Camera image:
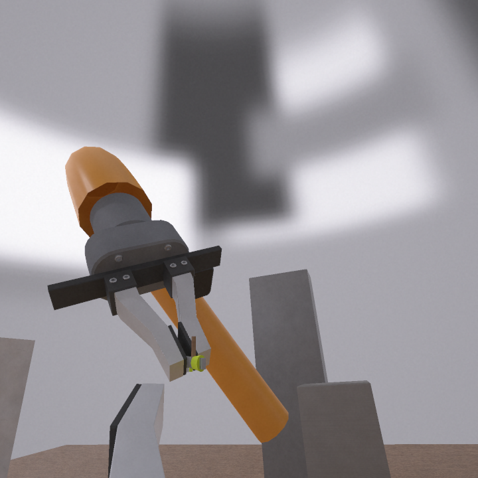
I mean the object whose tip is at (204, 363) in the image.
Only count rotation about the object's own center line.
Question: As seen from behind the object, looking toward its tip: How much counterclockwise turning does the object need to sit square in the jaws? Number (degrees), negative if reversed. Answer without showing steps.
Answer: -19
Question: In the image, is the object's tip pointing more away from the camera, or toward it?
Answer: toward
